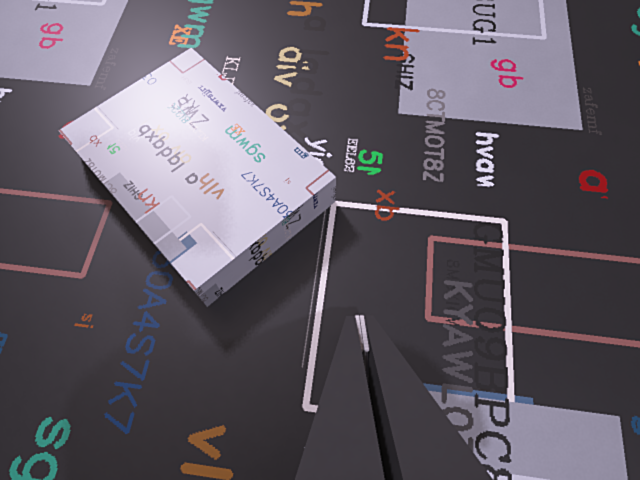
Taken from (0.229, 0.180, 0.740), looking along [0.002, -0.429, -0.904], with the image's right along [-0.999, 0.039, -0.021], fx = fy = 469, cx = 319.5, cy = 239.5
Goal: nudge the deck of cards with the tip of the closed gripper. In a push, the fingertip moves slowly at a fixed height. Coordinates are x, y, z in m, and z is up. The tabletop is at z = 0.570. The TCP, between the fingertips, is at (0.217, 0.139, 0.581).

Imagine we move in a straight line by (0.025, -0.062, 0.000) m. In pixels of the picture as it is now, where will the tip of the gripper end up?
(286, 179)

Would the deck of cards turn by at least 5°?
Yes.

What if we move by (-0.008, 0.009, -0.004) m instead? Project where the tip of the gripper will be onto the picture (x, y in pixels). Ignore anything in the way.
(382, 356)
